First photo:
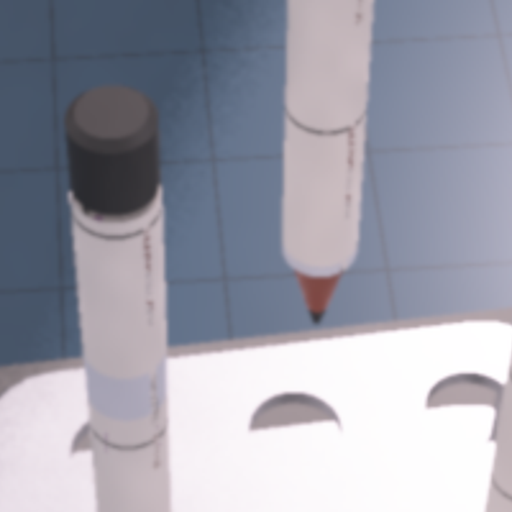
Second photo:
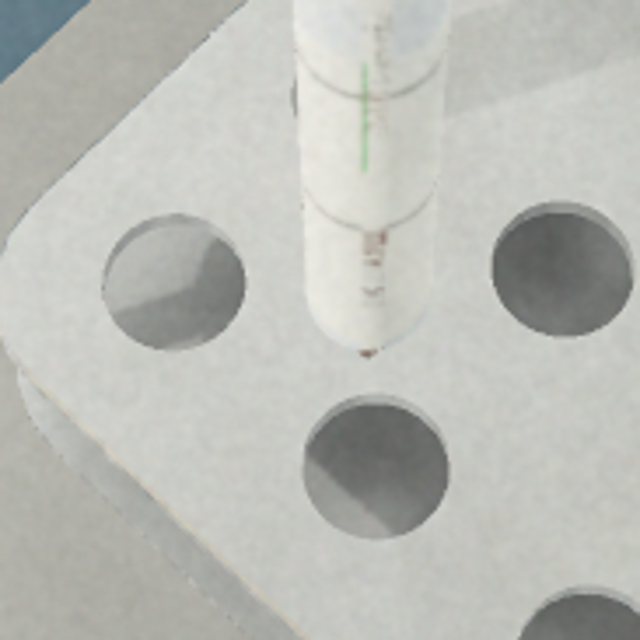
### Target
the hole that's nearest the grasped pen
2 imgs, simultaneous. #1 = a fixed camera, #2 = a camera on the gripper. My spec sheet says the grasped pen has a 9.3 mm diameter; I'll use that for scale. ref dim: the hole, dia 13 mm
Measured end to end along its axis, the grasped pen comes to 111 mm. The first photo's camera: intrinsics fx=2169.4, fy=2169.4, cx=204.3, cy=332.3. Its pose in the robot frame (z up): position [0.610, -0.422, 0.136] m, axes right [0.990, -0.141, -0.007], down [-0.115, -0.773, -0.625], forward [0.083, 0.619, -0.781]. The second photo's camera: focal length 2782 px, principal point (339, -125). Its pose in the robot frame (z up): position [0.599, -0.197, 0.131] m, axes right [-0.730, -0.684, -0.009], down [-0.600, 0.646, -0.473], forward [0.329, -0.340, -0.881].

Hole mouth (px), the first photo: (295, 428)
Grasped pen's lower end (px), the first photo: (316, 321)
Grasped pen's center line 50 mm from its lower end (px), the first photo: (328, 39)
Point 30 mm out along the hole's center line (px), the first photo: (301, 289)
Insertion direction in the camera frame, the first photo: [0.01, 0.62, 0.78]
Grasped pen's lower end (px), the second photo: (367, 352)
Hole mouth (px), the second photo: (376, 465)
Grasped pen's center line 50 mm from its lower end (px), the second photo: (370, 103)
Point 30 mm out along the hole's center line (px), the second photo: (377, 355)
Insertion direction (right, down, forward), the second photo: [0.01, 0.47, 0.88]
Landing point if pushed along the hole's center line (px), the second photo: (367, 442)
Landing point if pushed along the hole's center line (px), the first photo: (310, 432)
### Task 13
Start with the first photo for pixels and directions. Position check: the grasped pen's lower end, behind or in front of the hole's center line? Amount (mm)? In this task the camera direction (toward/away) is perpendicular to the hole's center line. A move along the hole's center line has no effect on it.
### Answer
In front, 0.6 mm
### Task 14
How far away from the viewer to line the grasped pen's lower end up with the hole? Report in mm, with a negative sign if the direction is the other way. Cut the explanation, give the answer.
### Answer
+0.6
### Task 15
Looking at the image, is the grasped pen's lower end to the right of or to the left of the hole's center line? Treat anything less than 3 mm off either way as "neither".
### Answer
neither
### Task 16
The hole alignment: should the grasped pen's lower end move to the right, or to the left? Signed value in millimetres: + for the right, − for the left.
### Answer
-2.1
